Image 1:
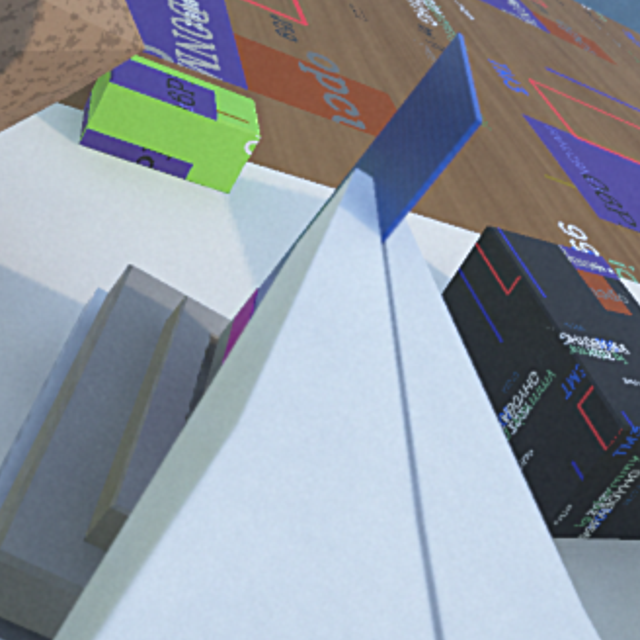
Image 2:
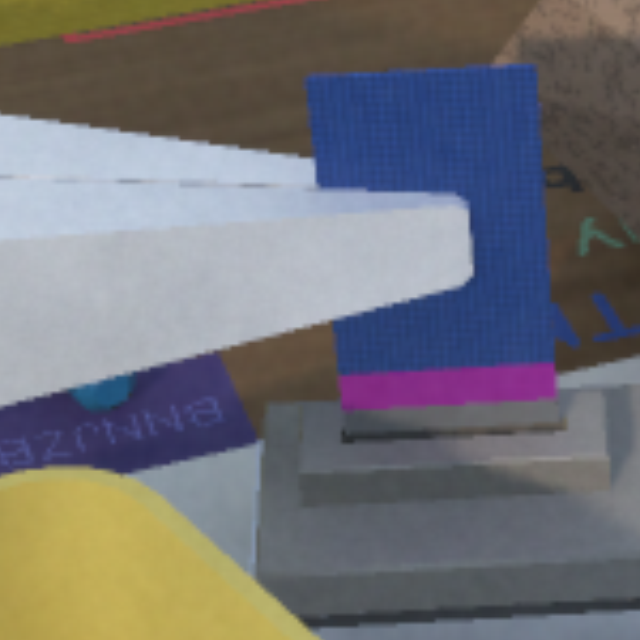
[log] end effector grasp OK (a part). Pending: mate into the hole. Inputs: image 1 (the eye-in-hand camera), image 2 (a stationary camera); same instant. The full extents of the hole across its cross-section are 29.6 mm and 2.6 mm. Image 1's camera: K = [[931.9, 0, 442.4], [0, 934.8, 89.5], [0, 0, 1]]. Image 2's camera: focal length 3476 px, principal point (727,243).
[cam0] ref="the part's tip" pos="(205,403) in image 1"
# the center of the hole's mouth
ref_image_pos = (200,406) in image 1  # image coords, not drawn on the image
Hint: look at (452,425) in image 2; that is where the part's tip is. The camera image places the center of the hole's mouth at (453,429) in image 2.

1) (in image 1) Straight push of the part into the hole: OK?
Yes. It's lined up and straight, so guide it straight in.
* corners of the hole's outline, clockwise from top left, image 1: (212,334), (227,342), (186,497), (167,488)
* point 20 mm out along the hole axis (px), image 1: (285,300)
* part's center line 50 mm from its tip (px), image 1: (432,117)
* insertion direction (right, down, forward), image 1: [-0.60, 0.76, 0.26]
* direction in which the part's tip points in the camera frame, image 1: [-0.60, 0.76, 0.26]
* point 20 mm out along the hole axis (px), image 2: (444,311)
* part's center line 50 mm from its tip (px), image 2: (424,117)
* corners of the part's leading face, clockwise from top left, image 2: (345,428), (558,416), (558,421), (345,434)
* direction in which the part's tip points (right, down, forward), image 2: [0.02, 0.79, 0.61]
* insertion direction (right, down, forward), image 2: [0.01, 0.79, 0.61]
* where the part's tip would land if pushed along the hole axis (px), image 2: (452,430)
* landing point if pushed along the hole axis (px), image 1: (201,407)
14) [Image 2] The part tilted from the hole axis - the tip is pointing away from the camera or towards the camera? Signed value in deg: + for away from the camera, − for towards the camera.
0
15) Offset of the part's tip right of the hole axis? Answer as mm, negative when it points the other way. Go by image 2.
-0.1
